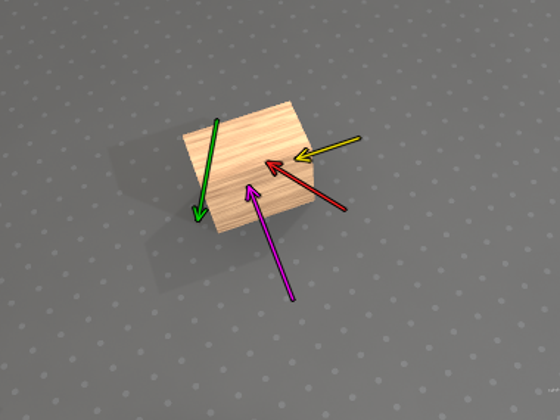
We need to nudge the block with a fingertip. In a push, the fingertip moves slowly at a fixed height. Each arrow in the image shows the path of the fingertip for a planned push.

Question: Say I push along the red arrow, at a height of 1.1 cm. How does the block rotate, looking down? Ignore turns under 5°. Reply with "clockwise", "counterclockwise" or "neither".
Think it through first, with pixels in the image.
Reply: The push goes from (344, 209) to (267, 162).
In the image, it goes mostly left.
The center of mass is at (252, 170). Projected to the push's height, it's at (255, 181).
The push's line passes above the center of mass.
Pushing left, above the center of mass, turns it counterclockwise.
Answer: counterclockwise
